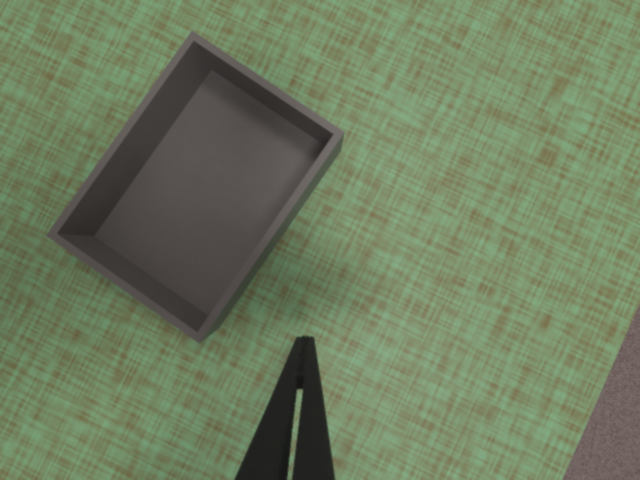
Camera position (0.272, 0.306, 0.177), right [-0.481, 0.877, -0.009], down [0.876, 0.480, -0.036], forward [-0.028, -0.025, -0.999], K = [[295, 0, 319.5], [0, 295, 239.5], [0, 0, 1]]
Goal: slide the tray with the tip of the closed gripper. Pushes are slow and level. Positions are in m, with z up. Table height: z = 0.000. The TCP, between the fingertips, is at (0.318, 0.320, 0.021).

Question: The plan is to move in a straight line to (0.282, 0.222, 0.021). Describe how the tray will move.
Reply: It slides, and turns clockwise by about 20° (seen from above).

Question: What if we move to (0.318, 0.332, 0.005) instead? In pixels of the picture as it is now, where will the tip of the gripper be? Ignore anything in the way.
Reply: (324, 341)

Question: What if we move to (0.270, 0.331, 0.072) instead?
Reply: (387, 279)

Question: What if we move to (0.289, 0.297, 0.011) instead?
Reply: (295, 269)

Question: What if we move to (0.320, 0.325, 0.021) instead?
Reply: (312, 349)
